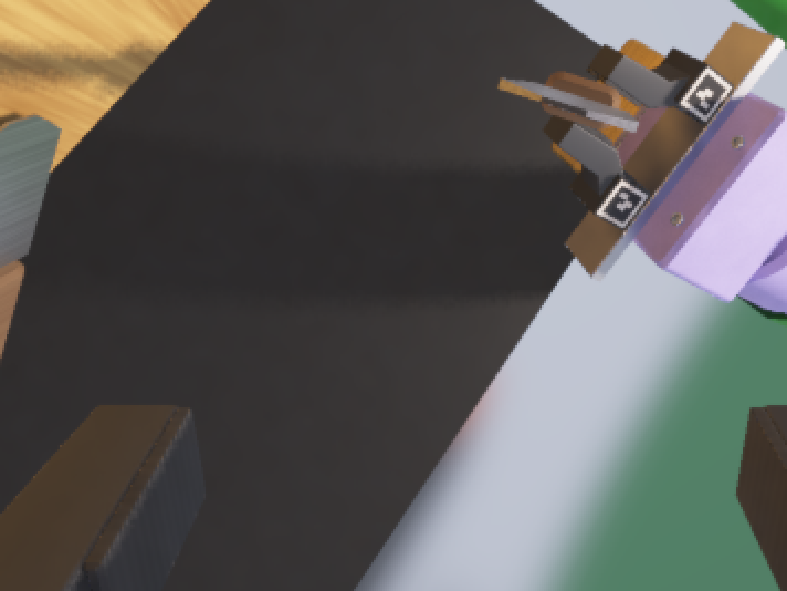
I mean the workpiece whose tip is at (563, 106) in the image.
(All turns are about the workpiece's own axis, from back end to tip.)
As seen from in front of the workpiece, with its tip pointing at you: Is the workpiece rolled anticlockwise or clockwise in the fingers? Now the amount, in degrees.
18 degrees anticlockwise
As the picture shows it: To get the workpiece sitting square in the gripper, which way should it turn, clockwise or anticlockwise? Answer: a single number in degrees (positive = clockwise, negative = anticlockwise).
+18
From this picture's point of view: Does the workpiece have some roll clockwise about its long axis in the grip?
no
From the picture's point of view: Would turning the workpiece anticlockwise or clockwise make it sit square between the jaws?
clockwise
